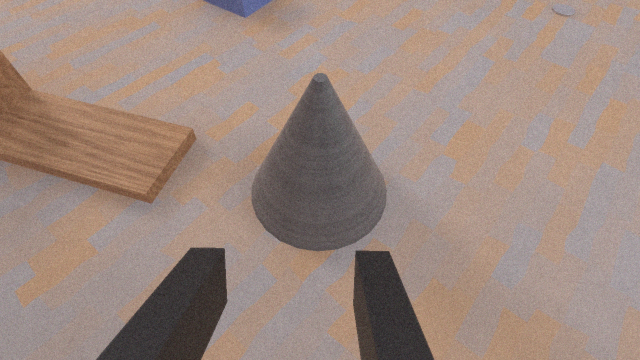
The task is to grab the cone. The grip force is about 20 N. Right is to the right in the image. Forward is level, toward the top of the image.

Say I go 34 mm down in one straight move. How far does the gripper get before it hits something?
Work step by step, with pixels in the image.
Path of the gripper's tip: [290, 275] to [295, 305]
Height above the table: 59 mm to 25 mm
Nothing is in the way.
Answer: All the way
